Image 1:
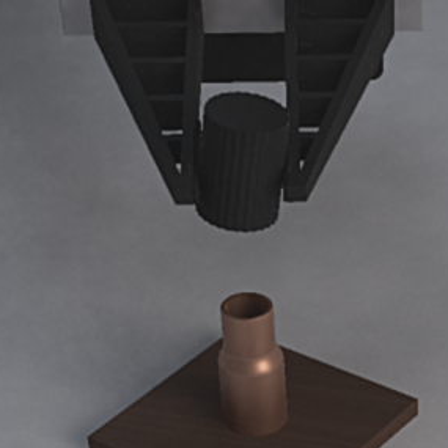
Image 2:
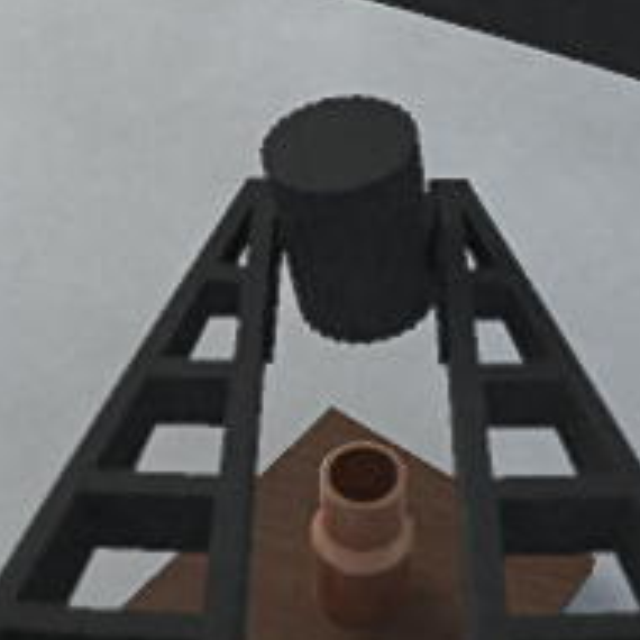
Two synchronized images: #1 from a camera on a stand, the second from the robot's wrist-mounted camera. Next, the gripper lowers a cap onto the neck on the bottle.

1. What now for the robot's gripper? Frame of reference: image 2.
Swing the cap's rear end 9 degrees right, pivoting on its leading end. Move the cap 8 mm towards the camera. Then slide it straight on.
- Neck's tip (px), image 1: (246, 305)
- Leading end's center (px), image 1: (237, 210)
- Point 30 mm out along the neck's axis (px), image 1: (239, 206)
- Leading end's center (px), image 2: (368, 292)
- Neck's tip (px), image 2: (363, 474)
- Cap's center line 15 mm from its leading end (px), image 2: (352, 214)
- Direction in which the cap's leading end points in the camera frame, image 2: [0.14, 0.76, 0.64]
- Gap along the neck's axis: 33 mm
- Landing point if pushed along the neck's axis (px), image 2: (364, 436)
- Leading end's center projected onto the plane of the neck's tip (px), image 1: (245, 322)
